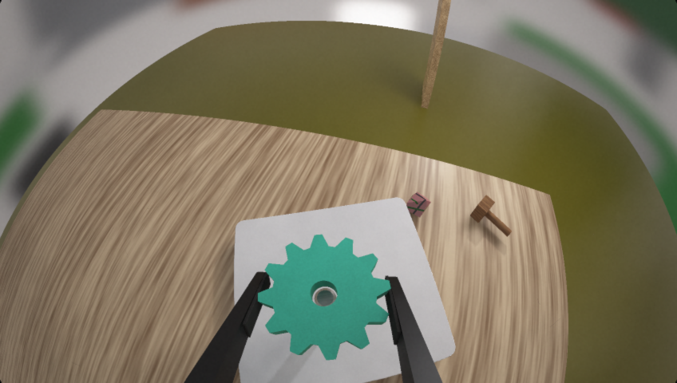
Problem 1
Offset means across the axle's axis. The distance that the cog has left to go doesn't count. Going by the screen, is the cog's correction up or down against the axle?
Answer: The correction is up on the screen.
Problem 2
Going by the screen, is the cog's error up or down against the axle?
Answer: The error is down on the screen.
